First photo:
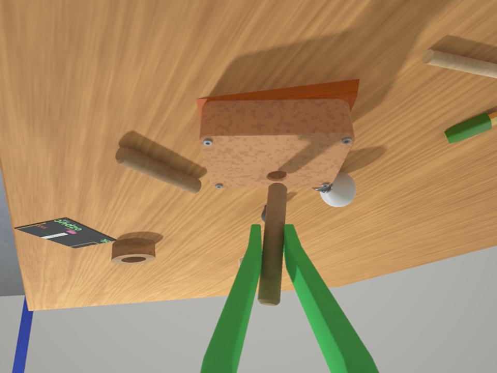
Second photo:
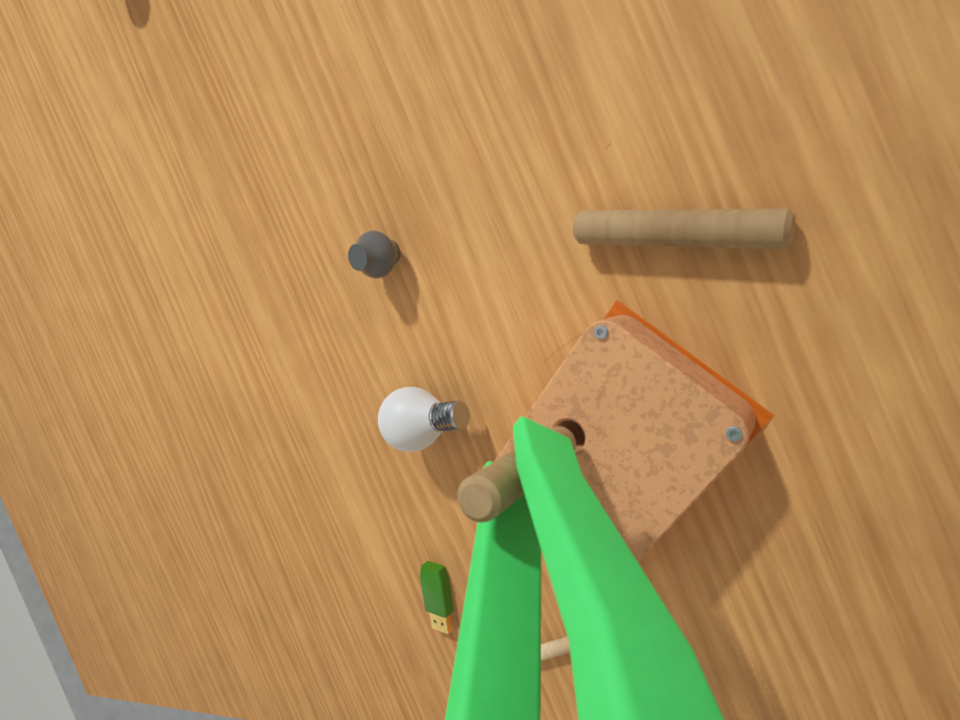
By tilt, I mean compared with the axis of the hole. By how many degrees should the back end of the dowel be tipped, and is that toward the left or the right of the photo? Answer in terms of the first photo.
6°, toward the right.
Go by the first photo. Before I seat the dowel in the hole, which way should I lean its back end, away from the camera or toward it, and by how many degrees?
Away from the camera, by 3 degrees.
